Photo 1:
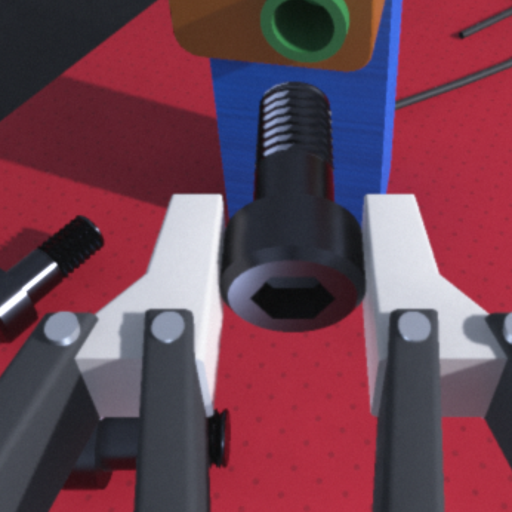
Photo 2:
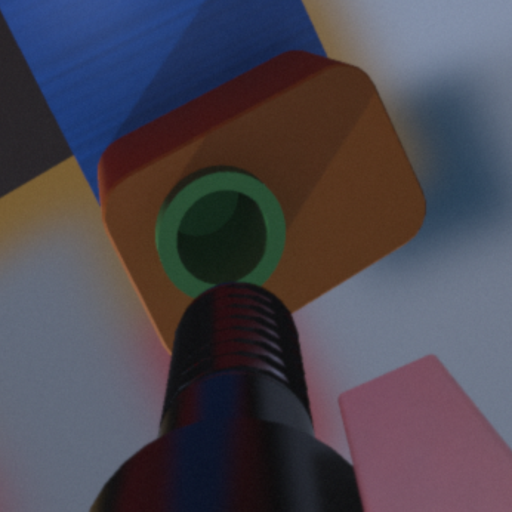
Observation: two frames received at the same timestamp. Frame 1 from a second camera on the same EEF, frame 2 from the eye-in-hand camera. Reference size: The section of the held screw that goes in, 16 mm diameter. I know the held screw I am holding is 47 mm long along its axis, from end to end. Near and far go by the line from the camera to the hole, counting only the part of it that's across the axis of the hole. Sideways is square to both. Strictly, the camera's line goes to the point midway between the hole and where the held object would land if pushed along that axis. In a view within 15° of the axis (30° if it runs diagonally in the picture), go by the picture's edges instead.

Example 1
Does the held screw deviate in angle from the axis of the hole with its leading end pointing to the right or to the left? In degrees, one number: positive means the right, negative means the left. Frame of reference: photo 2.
12
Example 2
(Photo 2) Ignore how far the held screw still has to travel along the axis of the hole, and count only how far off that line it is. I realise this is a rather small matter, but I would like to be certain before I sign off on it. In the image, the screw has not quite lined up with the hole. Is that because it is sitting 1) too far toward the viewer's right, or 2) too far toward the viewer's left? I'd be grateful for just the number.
2
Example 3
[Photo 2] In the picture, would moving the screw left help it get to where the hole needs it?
No
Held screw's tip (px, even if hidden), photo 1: (294, 107)
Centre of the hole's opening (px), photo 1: (302, 25)
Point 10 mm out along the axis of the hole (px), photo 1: (294, 47)
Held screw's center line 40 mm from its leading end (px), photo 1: (293, 263)
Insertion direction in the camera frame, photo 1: [0.21, -0.59, 0.78]
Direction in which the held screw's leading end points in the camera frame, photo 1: [0.00, -0.66, 0.75]
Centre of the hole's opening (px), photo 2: (223, 237)
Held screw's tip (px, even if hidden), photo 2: (236, 340)
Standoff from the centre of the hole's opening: 31.9 mm
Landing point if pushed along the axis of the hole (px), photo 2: (196, 248)
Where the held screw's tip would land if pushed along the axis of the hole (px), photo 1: (322, 30)
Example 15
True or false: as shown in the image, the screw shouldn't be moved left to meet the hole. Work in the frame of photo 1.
False
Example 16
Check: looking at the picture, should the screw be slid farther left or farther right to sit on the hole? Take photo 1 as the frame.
Farther left
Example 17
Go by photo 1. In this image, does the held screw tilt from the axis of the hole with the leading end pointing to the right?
No
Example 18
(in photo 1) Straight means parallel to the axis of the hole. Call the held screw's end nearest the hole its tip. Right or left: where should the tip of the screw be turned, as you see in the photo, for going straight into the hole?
right
